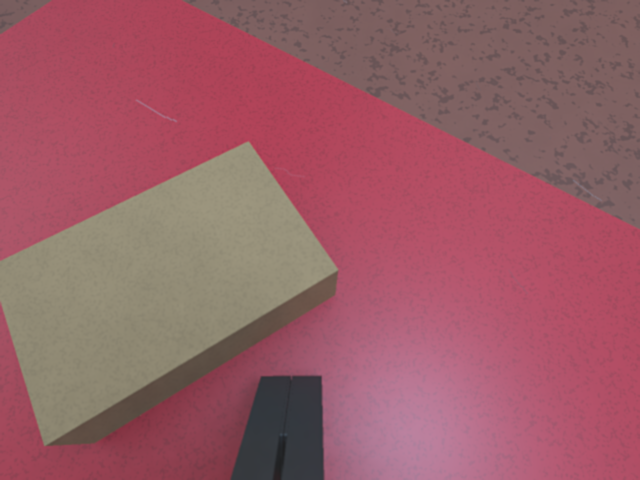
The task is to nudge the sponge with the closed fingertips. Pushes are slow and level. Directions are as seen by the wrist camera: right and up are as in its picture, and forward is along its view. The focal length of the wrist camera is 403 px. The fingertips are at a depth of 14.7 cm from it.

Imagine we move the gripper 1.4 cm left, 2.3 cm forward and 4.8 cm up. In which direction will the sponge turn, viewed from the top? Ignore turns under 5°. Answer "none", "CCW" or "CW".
CCW
